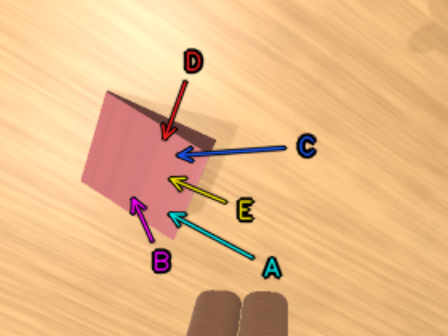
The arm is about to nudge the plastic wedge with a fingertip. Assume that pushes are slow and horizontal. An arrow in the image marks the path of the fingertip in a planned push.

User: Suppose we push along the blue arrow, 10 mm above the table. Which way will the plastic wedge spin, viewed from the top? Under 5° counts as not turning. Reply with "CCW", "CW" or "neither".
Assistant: CCW
